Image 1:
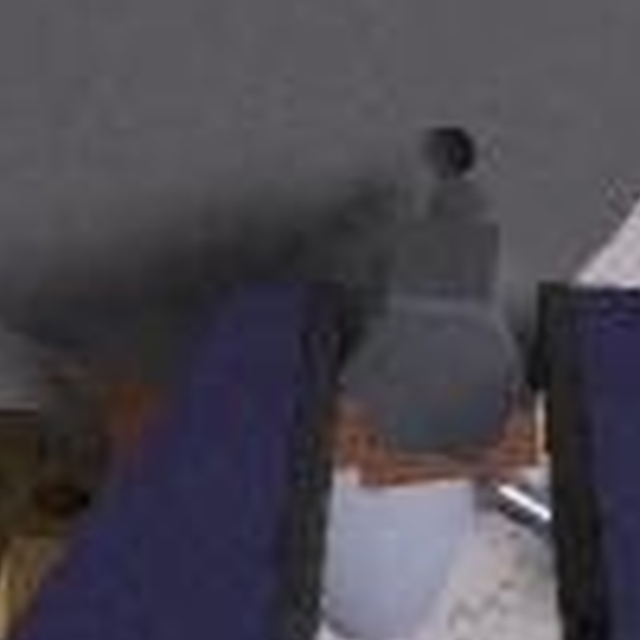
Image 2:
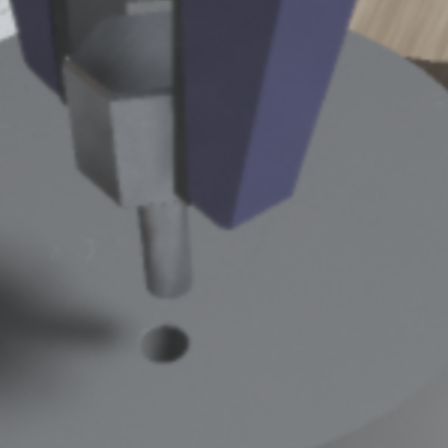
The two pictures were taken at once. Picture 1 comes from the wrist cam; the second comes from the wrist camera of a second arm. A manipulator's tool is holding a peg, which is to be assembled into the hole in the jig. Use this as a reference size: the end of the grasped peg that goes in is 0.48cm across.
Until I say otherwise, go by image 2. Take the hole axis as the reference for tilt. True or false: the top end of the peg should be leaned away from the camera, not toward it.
False
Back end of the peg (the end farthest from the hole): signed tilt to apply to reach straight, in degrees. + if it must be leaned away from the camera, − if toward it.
-4°
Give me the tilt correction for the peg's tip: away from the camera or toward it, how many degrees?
Away from the camera, 4°
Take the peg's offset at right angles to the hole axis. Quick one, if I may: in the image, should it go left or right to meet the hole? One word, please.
left
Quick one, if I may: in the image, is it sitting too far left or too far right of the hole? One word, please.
right
